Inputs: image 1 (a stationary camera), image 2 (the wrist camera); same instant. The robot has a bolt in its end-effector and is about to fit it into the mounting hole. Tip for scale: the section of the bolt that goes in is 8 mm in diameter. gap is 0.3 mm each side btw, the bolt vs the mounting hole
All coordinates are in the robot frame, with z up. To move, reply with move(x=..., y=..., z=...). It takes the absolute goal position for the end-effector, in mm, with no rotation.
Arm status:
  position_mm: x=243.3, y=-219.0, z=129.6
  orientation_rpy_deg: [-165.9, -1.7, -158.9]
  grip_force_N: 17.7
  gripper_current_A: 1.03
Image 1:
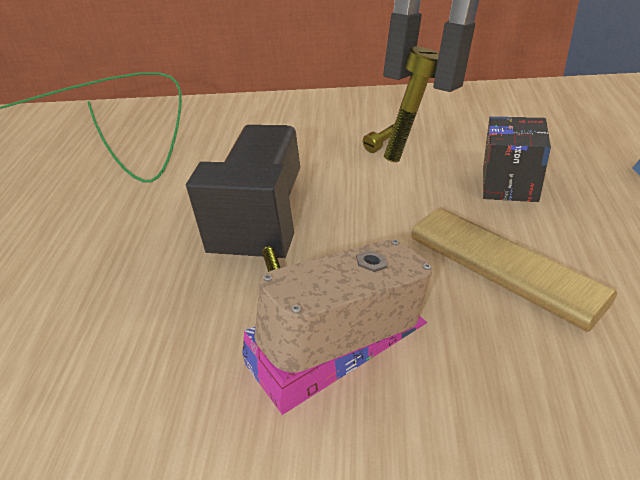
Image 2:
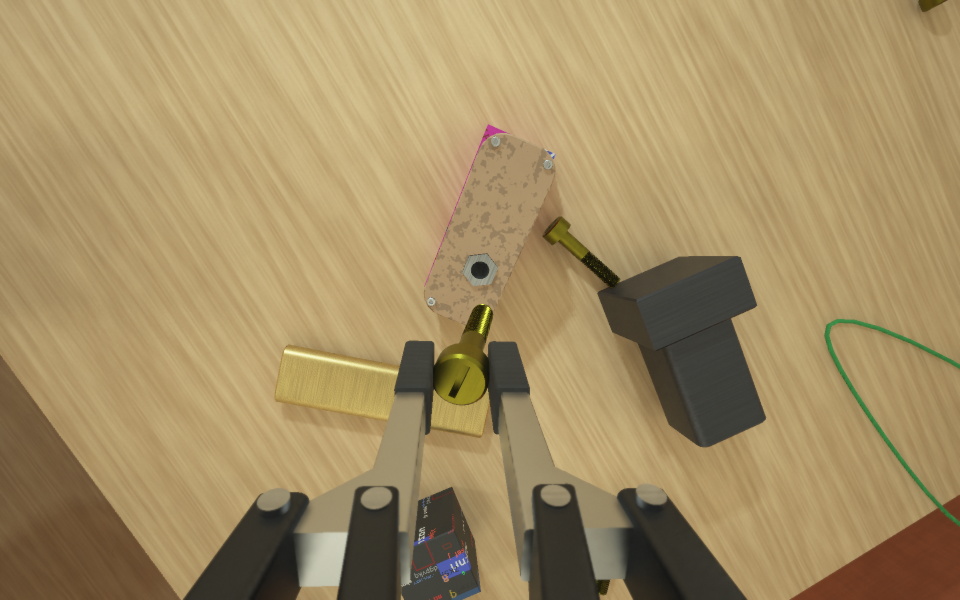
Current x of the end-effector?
243.3 mm
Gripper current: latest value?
1.03 A
